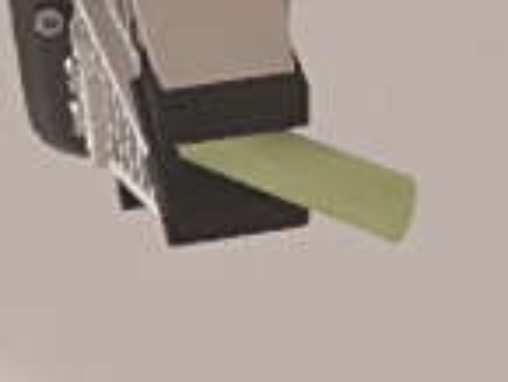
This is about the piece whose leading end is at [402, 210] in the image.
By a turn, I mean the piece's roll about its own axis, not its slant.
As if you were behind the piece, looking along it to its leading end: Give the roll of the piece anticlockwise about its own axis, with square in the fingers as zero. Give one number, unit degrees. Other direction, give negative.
-8

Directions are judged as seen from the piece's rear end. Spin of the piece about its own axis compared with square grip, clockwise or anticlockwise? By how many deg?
8 deg clockwise

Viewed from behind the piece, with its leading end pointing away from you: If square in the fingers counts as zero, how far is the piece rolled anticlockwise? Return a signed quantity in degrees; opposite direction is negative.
-8
